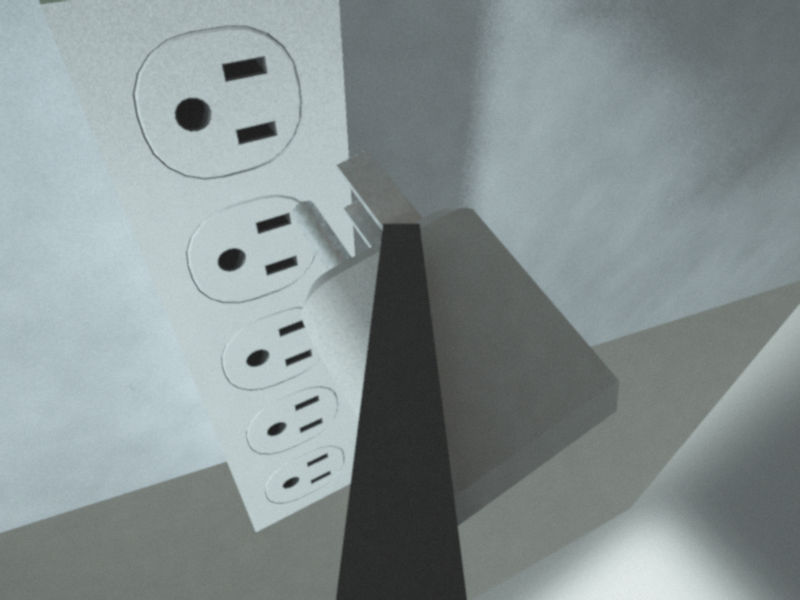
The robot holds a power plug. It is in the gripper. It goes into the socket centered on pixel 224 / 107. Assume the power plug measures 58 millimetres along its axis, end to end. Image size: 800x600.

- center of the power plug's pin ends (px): (330, 193)
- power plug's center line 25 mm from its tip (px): (405, 298)
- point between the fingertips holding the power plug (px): (401, 282)
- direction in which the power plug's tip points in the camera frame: [-0.54, -0.75, 0.37]
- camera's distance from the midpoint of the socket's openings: 11.4 cm
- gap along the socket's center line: 22.3 mm
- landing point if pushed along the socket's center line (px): (285, 140)
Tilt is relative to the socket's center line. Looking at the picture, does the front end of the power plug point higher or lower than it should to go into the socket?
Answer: higher
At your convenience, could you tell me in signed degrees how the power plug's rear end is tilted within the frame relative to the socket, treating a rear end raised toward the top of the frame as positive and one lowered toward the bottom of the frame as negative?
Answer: -16°
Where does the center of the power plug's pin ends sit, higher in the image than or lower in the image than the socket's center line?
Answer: lower
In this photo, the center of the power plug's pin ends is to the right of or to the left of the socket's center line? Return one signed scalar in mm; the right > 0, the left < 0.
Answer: 10.5
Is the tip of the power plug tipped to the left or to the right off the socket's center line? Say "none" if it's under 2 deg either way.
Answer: left
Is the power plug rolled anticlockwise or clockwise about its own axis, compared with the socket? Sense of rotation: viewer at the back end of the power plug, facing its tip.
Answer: anticlockwise
